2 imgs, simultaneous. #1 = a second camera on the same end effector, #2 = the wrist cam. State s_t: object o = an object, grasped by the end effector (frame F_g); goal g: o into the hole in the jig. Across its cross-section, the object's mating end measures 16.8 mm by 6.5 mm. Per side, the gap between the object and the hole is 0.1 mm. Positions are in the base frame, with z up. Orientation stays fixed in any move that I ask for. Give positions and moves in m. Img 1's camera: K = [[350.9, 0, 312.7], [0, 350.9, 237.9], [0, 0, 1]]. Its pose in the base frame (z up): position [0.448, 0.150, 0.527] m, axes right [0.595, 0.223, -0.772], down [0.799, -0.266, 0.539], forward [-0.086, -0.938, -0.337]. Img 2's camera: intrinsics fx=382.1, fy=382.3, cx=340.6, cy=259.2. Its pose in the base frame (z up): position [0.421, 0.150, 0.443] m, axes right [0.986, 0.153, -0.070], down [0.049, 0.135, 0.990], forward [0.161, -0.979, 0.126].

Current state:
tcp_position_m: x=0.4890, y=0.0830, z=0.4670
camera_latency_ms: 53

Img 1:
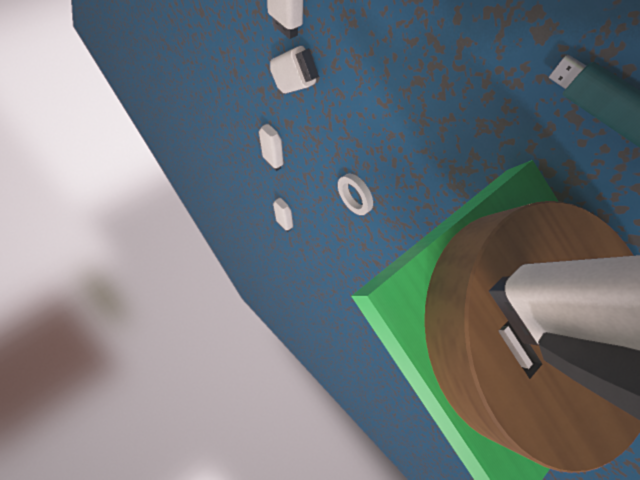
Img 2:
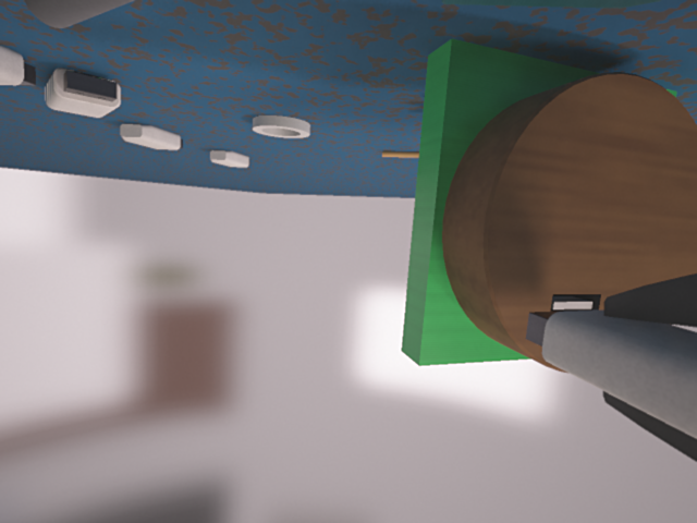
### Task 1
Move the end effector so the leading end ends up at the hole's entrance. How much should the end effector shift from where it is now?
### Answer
x=0.0140, y=-0.0104, z=-0.0020
